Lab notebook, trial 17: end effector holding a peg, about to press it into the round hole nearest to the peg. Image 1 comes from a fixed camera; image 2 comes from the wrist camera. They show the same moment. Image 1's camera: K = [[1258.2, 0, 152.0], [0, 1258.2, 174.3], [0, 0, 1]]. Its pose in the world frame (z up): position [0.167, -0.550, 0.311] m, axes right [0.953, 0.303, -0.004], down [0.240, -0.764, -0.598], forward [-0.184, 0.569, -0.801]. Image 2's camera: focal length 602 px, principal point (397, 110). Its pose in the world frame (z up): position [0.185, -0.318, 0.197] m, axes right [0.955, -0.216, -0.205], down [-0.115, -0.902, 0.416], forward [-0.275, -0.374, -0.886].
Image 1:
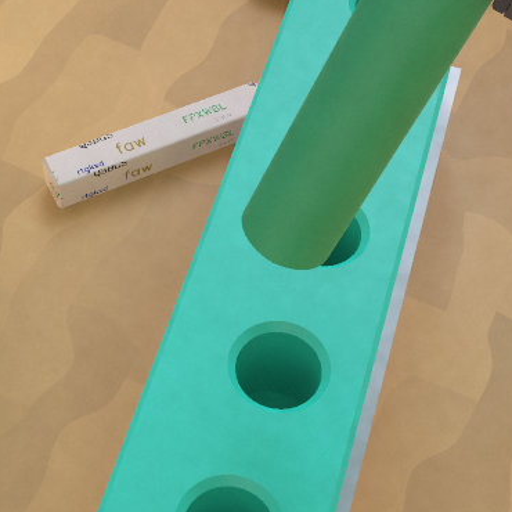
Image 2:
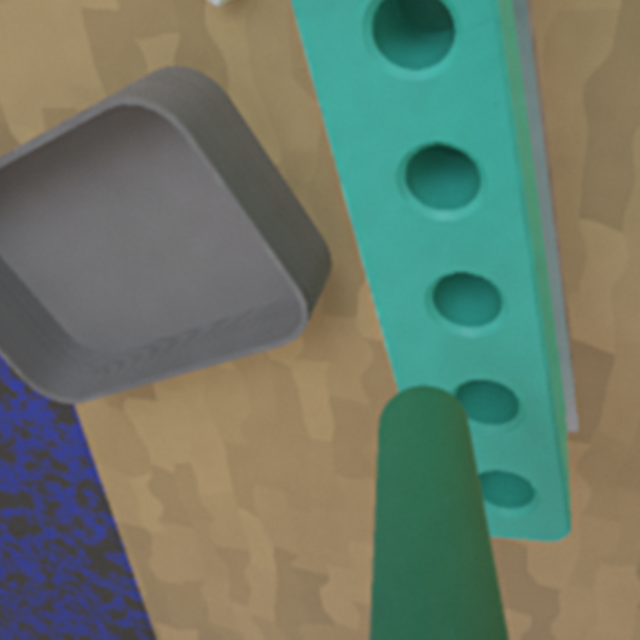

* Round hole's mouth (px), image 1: (279, 365)
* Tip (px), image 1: (283, 237)
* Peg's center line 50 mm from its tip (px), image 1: (405, 31)
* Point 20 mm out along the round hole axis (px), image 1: (287, 316)
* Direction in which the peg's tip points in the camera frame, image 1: [-0.32, 0.69, 0.65]
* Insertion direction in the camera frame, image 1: [0.00, 0.60, 0.80]
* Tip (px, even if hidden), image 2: (423, 423)
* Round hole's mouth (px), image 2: (466, 305)
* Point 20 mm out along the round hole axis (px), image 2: (456, 367)
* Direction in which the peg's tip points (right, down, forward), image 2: [0.00, -0.13, 0.99]
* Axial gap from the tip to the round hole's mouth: 39 mm
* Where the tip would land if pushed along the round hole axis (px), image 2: (448, 289)
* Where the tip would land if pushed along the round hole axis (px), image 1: (269, 340)
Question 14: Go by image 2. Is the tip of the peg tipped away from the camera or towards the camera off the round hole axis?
Away
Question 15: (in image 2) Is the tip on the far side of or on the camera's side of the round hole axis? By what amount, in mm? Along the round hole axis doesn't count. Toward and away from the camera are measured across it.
Camera's side, 4 mm
